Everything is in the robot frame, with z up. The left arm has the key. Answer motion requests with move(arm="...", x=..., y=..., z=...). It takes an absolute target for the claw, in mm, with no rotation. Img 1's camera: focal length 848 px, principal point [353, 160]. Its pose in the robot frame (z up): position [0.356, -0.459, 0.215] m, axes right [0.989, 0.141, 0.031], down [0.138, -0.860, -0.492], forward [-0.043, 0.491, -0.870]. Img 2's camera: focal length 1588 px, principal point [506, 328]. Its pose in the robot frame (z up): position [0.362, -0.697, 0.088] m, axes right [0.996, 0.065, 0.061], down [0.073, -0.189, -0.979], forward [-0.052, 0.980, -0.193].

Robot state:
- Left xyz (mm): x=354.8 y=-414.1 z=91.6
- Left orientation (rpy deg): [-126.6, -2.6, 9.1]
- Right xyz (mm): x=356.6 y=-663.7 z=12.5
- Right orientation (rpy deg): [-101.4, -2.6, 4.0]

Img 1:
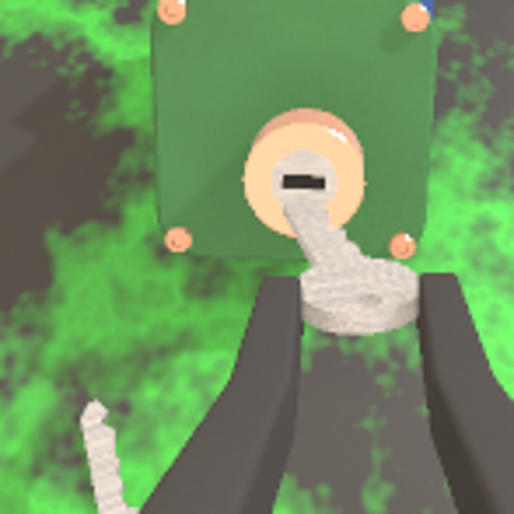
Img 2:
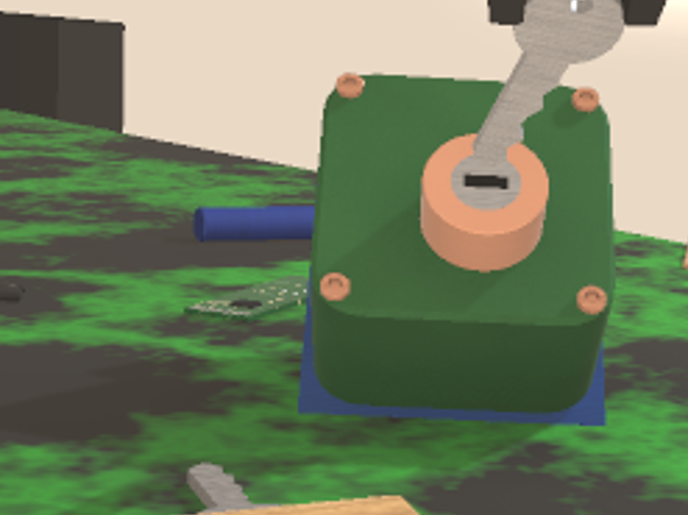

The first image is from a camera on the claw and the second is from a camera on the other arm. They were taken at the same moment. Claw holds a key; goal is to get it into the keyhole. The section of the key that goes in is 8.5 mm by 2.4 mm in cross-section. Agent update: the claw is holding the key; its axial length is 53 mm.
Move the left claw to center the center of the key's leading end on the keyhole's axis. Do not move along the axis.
move(arm="left", x=354.9, y=-413.1, z=92.6)
